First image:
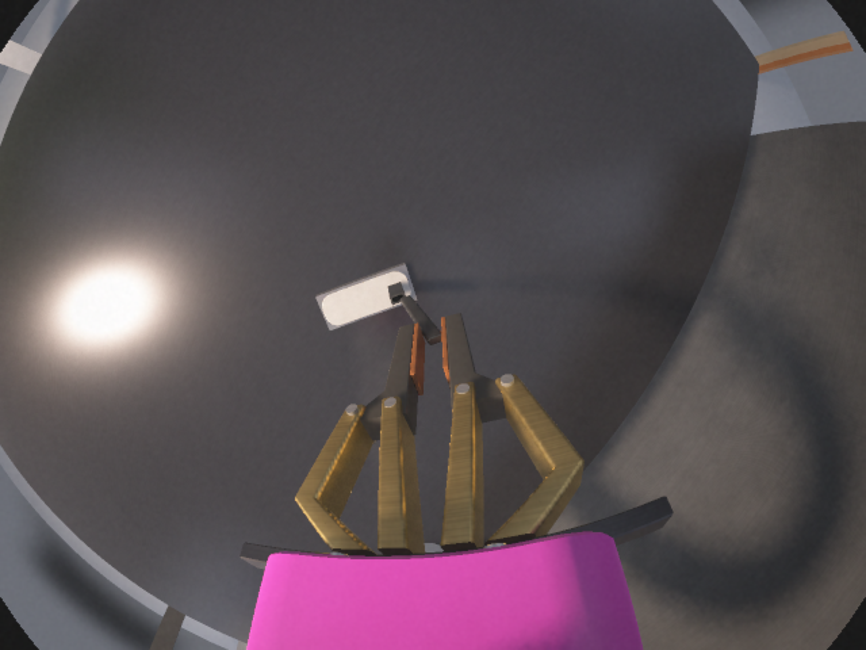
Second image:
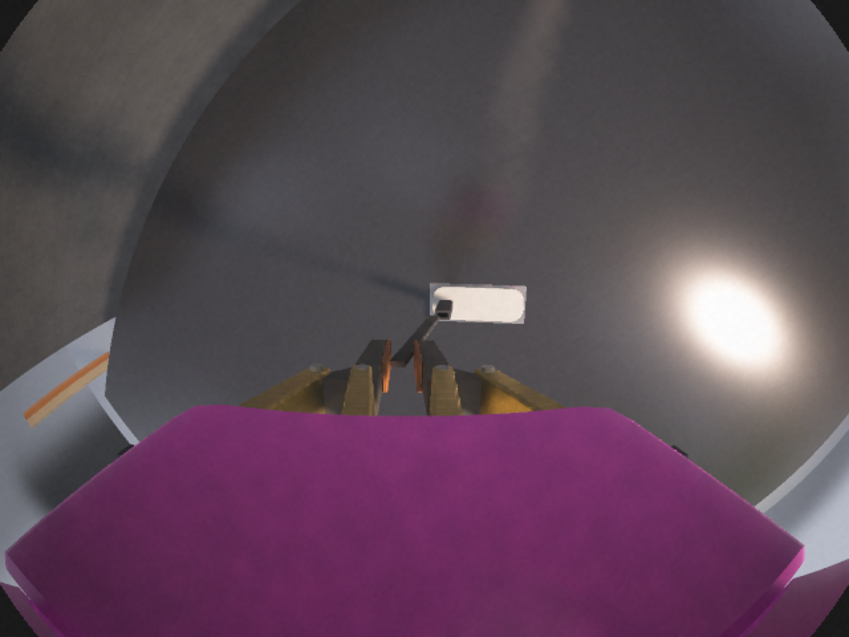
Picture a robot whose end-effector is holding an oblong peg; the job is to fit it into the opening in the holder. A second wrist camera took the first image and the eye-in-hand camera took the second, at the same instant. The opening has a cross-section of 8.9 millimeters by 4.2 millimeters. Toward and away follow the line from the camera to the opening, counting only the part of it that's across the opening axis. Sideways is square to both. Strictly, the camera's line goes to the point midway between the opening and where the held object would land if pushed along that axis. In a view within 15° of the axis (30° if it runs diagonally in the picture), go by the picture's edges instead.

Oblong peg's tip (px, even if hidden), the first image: [405, 298]
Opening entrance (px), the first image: [398, 298]
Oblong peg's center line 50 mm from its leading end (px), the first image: [421, 319]
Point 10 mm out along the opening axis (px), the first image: [399, 302]
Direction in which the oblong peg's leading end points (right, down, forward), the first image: [-0.25, -0.31, 0.92]
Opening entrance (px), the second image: [442, 315]
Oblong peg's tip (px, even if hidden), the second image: [434, 317]
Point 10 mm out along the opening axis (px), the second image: [441, 318]
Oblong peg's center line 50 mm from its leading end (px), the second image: [415, 341]
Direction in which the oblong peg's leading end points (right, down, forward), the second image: [0.24, -0.26, 0.94]

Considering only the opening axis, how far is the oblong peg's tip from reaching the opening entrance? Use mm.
Can't tell exactly at this size: about 1 to 25 mm. A closer look would help.
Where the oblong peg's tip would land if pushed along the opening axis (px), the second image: [435, 315]
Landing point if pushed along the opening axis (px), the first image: [404, 296]

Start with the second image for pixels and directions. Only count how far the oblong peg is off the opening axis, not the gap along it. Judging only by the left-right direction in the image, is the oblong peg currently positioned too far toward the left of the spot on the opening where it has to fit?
Yes

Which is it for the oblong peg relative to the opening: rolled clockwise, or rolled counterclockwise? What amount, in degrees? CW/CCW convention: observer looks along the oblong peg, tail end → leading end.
Can't tell exactly from this view: probably between 5° clockwise and 24° counterclockwise. I'd look again from closer, or from another side.

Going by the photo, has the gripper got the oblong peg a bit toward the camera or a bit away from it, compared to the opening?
A bit away from the camera, 1.8 mm.

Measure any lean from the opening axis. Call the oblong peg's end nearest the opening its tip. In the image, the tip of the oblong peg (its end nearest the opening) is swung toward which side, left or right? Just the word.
right

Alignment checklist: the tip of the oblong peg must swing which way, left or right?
left
